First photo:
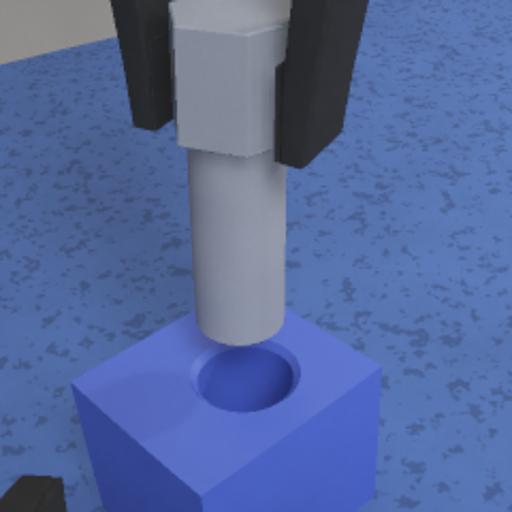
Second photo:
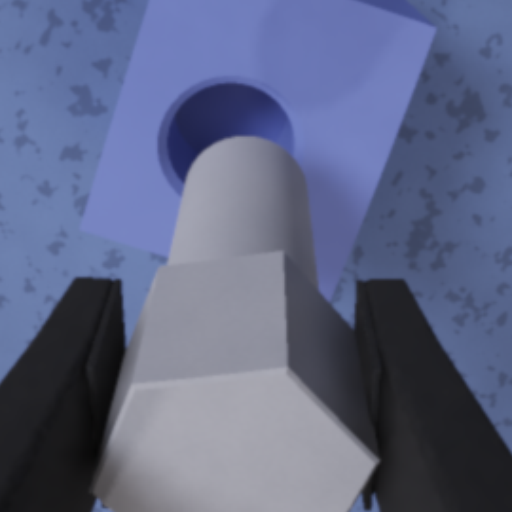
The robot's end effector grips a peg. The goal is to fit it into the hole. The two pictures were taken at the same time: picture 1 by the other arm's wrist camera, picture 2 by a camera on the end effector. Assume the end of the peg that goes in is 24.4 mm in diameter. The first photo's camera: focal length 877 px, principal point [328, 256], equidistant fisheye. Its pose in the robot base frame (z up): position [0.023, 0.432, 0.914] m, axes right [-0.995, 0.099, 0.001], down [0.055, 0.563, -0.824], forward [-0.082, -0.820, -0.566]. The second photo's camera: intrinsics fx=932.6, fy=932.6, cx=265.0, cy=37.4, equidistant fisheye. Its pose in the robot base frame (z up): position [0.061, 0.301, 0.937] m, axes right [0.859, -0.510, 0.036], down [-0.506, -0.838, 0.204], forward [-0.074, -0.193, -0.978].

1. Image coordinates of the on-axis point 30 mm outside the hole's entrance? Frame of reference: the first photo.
[238, 288]
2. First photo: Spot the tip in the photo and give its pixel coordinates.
[240, 322]
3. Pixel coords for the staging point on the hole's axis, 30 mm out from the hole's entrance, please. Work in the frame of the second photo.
[231, 199]
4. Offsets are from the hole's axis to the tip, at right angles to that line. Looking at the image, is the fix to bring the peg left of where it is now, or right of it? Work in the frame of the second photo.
The fix is to bring it left.
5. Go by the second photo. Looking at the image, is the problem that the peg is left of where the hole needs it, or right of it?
It's right of it.
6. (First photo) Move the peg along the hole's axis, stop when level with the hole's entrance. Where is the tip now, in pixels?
[243, 361]
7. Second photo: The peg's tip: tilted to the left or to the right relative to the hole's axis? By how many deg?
2 degrees right
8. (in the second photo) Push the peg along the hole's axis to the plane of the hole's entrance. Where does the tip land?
[245, 166]
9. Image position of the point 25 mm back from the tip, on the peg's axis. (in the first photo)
[238, 247]
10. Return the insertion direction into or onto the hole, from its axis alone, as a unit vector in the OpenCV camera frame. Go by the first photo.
[0.00, 0.82, 0.57]
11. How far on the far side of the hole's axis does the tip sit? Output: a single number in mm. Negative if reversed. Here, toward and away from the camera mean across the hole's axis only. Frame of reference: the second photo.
4
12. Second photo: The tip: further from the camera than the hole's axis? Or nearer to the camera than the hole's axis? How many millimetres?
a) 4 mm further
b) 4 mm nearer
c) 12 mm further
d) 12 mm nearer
a
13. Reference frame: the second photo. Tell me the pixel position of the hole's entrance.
[230, 147]
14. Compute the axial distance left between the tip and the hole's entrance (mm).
14
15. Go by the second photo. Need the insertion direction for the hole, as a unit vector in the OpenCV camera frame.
[-0.04, -0.20, 0.98]
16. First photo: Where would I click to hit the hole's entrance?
[245, 373]
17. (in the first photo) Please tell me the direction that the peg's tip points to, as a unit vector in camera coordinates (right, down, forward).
[-0.04, 0.82, 0.57]
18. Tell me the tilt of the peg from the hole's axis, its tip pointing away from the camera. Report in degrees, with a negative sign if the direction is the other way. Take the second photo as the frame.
-1
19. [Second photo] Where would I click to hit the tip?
[246, 190]
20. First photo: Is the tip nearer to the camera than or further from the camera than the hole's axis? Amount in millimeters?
5 mm further
